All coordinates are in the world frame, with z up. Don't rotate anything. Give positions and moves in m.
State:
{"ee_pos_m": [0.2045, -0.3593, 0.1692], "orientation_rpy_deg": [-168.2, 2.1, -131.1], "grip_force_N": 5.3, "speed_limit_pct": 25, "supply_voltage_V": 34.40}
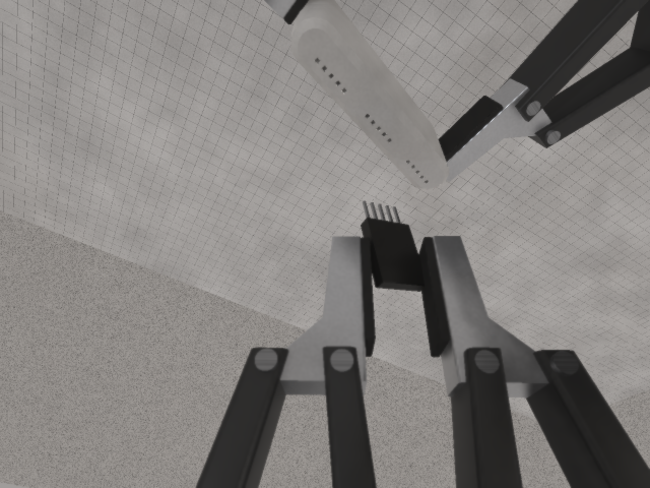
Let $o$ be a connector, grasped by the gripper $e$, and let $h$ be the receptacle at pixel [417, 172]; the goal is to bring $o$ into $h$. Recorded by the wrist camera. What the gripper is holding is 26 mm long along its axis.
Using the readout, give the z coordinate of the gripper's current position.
0.1692 m
